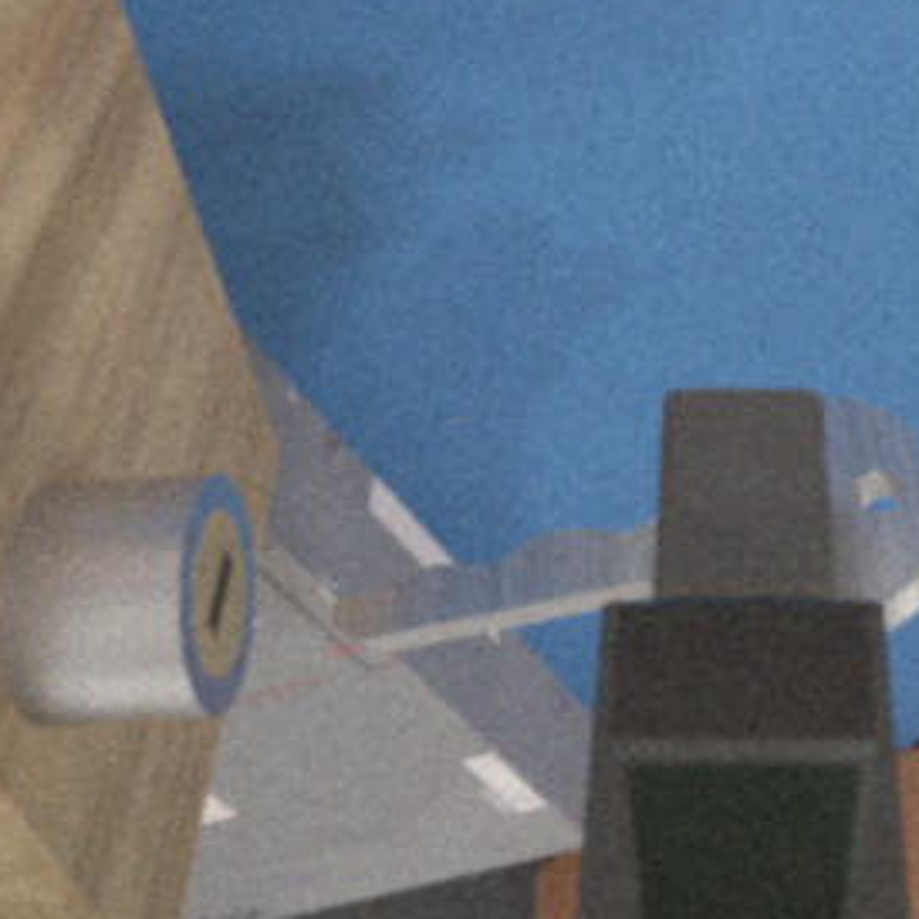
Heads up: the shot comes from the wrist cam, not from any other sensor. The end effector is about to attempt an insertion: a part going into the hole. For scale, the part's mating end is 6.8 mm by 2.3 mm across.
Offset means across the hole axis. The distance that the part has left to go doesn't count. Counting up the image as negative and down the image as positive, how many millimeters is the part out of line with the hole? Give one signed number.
+2.6 mm
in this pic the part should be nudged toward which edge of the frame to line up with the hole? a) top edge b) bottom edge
a
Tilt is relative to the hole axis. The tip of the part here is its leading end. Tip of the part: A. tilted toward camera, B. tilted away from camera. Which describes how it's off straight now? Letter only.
B
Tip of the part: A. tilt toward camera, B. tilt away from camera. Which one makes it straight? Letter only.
A
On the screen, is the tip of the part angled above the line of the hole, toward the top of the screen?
No
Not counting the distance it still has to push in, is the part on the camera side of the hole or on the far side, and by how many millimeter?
On the far side, 6.5 mm.
